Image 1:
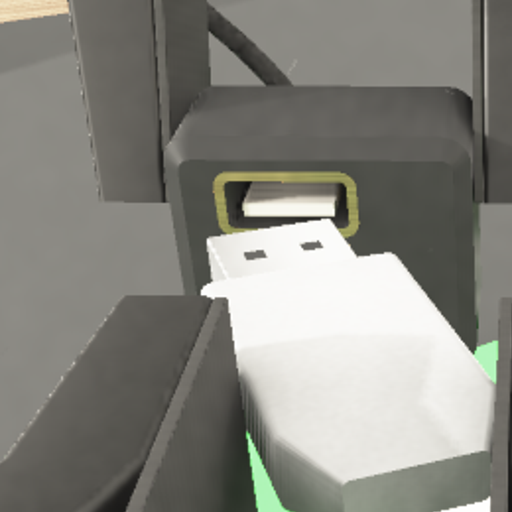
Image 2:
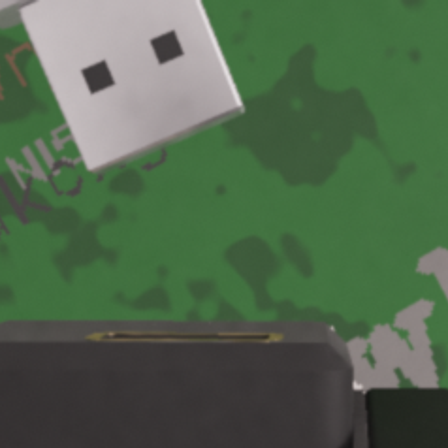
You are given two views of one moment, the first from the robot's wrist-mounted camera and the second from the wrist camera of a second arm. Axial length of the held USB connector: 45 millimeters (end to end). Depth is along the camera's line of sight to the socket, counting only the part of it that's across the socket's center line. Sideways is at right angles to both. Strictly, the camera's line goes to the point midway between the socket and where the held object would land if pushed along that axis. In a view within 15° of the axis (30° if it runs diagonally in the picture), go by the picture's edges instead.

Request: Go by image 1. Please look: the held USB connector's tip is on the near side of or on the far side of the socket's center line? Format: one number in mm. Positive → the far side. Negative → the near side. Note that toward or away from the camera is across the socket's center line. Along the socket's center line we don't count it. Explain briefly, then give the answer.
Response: Image 1: tip at (271,248), socket at (286,205)
Image 2: tip at (169,142), socket at (186,337)
Let g be the gap along the axis, d the offset away from image 1's camera, and s the offset to the right in image 1
s ≈ 0.1 mm
In image 1 it looks 4.4 mm out along the axis: 0.43 g + 0.9 d = 4.4
In image 2 it looks 13.9 mm out along the axis: 1.0 g + 0.07 d + 0.04 s = 13.9
Solving: g = 14.0 mm, d = -1.8 mm
Answer: -1.8
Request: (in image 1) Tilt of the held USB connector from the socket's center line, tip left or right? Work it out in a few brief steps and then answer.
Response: Tip at (271,248)
30 mm back along its center line: (361,395)
If it were straight, that would be at (210,415)
The difference has a component of 134.0 px right
At about 12.92 px/mm, that's 134.0 / 12.92 = 10.4 mm
Its tail end leans asin(10.4 / 30) = 20° that way, so its tip points left
Answer: Left
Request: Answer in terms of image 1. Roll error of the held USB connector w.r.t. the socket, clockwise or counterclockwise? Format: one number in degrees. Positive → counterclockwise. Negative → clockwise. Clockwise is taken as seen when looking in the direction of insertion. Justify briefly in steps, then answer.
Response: Across its tip, its midline runs from (208,258) to (332,238)
Matched to the socket, that would run from (208,258) to (332,238)
So it's rolled about 0°
Answer: 0
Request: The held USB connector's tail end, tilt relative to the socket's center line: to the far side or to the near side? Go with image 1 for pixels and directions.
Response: Near side
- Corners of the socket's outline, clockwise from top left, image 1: (222,181), (345,181), (349,228), (229,227)
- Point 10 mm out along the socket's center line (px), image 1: (271,246)
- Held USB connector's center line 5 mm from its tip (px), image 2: (140,75)
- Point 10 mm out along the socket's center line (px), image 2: (183,201)
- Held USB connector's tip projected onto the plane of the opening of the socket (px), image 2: (173,338)
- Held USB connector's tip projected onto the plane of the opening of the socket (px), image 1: (292,190)
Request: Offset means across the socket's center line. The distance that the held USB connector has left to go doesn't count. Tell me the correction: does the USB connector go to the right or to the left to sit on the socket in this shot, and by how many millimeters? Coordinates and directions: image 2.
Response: To the right, 1.0 millimeters
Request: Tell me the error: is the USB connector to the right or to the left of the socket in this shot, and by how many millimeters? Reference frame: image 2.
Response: To the left, 1.0 millimeters
